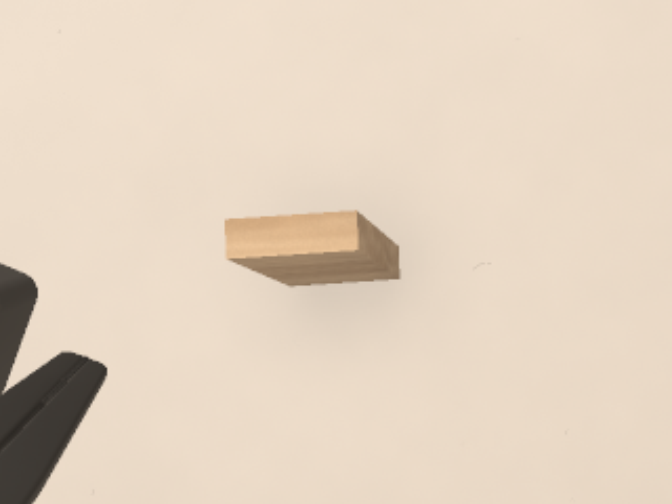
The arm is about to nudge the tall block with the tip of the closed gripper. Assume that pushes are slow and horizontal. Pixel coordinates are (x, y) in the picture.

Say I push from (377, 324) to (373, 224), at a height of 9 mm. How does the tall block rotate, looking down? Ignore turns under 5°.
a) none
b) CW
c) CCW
c
